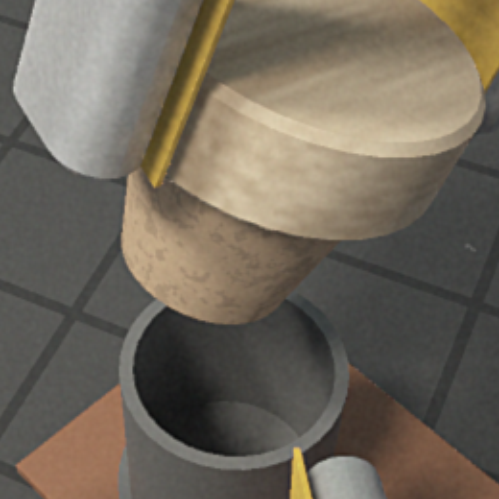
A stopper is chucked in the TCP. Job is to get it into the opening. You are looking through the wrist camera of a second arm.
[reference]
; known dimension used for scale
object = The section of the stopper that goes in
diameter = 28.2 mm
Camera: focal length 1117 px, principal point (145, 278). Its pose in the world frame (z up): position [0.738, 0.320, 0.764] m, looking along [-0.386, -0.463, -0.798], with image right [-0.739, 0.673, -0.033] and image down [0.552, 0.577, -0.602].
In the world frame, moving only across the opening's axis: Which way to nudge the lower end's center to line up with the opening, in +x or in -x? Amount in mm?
3 mm -x
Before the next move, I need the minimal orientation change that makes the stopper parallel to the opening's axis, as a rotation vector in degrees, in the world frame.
[6, 20, 0]
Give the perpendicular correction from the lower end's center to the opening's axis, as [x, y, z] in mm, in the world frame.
[-3.2, 2.8, 0.0]
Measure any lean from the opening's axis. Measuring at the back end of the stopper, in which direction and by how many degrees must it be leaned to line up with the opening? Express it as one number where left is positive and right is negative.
+17.9°
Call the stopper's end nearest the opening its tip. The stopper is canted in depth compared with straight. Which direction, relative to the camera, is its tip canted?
Toward the camera
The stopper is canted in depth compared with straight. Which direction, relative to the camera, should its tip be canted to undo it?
Away from the camera
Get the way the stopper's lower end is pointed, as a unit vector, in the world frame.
[0.34, -0.10, -0.94]
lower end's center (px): (204, 259)
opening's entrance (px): (233, 366)
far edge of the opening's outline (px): (235, 285)
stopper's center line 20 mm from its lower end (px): (262, 133)
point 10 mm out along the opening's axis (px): (235, 326)
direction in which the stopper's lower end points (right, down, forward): [-0.29, 0.69, 0.67]
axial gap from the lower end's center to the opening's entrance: 25 mm
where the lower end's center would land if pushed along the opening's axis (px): (203, 367)
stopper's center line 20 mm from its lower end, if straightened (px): (206, 146)
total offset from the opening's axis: 4 mm
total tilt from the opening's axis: 20.6 degrees
